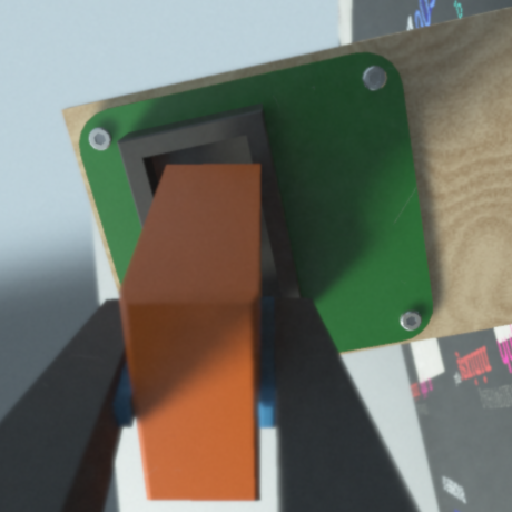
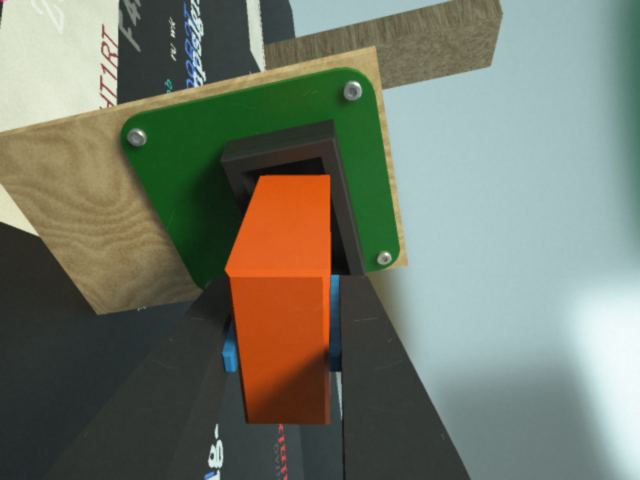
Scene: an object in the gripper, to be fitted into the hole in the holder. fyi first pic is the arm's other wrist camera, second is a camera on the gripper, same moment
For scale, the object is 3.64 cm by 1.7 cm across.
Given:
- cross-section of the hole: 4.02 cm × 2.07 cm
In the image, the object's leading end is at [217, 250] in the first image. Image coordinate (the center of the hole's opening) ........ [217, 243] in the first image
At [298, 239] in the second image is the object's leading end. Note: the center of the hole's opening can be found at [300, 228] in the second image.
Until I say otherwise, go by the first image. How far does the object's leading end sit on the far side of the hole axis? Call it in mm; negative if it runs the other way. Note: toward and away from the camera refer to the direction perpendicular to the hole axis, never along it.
-0.2
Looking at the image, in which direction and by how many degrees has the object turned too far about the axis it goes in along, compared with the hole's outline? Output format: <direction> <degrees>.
clockwise 11.6
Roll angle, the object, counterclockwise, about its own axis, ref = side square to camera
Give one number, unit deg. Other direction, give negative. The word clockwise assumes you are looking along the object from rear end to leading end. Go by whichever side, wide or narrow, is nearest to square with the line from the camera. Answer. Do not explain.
9.0
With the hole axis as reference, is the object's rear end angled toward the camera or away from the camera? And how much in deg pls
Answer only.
away, 8.8 degrees
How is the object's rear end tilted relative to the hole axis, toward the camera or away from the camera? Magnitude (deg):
away, 8.8 degrees
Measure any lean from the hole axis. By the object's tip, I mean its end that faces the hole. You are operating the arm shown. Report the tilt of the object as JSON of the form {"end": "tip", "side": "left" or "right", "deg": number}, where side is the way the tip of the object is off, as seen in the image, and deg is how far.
{"end": "tip", "side": "left", "deg": 2.4}
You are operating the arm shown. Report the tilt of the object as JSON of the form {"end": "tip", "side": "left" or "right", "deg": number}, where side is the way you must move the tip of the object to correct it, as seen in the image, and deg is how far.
{"end": "tip", "side": "right", "deg": 2.4}
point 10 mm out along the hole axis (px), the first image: [213, 260]
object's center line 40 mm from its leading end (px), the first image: [199, 387]
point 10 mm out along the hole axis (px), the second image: [298, 251]
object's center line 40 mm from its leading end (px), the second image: [284, 339]
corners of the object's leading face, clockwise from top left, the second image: [264, 177], [326, 177], [327, 293], [273, 293]
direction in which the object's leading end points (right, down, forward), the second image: [0.02, -0.48, 0.88]
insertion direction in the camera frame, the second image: [0.02, -0.61, 0.79]
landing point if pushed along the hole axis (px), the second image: [299, 228]
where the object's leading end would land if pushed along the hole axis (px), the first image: [219, 242]
